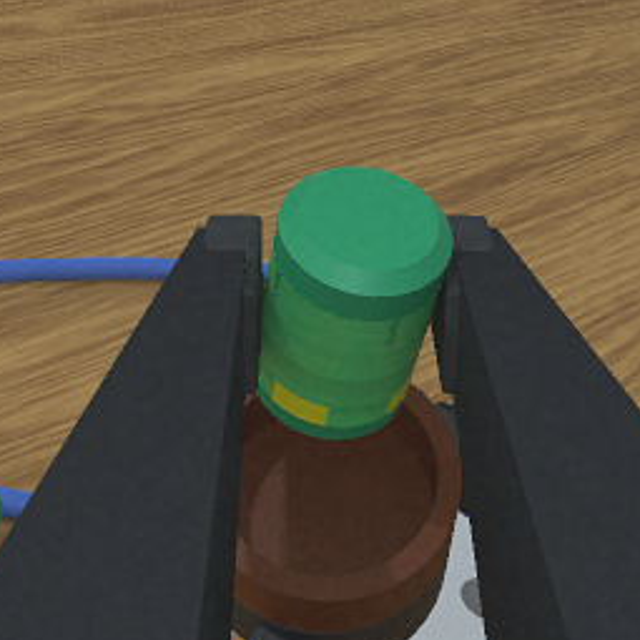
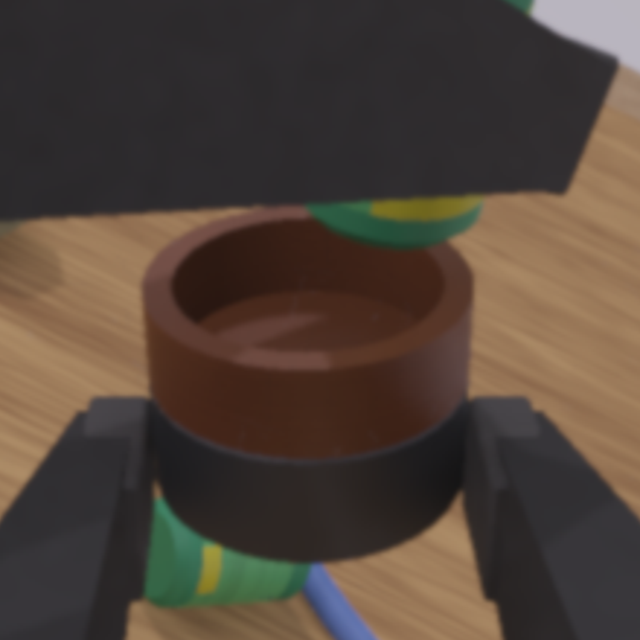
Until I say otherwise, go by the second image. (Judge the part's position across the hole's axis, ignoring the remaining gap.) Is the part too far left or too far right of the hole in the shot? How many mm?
Right, 7.6 mm

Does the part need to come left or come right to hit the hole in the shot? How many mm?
Left, 7.6 mm

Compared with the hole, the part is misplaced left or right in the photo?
Right

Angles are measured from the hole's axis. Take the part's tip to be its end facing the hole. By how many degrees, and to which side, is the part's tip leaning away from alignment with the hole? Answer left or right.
9.5 degrees, left

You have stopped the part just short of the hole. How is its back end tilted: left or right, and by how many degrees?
Right, 9.5°

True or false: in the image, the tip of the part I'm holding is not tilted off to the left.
False

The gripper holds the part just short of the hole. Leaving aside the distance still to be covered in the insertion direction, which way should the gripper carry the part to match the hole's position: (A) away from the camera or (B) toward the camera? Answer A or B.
B

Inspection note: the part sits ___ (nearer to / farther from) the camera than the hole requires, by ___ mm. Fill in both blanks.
Farther from, 5.9 mm

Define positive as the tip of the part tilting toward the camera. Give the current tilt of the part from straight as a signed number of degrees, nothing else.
-2.9
